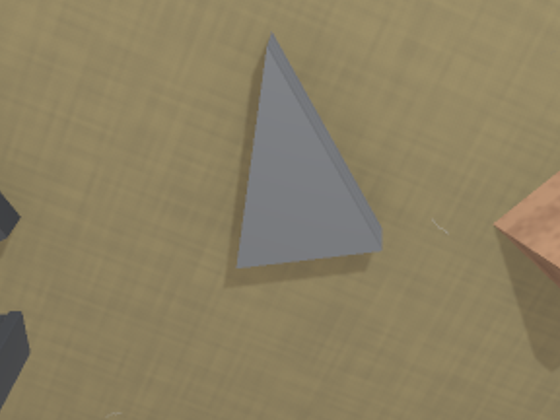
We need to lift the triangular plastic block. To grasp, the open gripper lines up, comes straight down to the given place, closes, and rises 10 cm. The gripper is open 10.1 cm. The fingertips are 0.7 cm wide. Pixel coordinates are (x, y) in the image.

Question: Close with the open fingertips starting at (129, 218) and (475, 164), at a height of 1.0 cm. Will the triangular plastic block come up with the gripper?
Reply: Yes.
